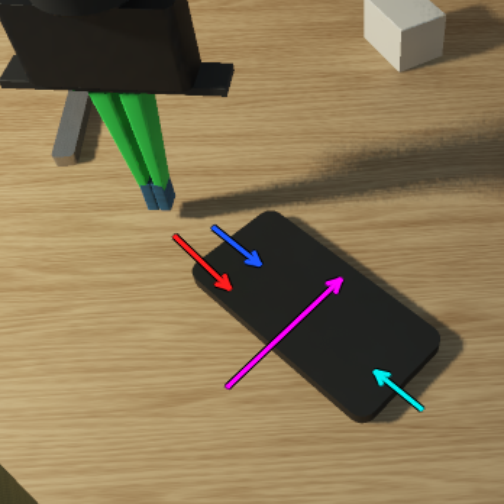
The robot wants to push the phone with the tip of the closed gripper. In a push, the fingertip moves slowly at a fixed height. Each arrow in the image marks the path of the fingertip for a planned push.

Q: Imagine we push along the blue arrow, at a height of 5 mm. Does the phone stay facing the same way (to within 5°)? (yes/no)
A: yes
